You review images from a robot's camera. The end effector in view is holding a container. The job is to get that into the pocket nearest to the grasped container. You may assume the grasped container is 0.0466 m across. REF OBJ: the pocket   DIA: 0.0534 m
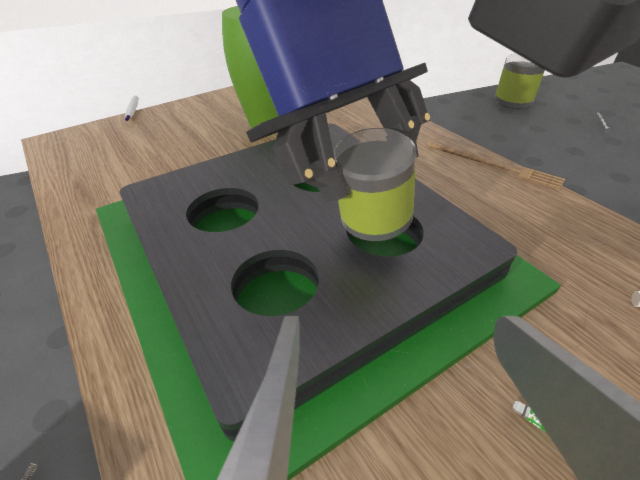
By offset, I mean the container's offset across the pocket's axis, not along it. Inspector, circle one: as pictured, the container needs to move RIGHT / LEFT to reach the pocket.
Right

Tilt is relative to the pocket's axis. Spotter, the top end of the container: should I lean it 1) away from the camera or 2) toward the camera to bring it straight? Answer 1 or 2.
1

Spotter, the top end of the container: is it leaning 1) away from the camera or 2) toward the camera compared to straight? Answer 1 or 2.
2

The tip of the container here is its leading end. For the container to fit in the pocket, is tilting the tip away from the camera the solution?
No

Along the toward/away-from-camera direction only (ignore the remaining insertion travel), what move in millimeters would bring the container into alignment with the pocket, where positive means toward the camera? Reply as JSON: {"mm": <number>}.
{"mm": -6.2}

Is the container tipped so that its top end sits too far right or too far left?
left

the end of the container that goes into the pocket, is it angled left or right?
right

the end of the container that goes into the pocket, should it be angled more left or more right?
left
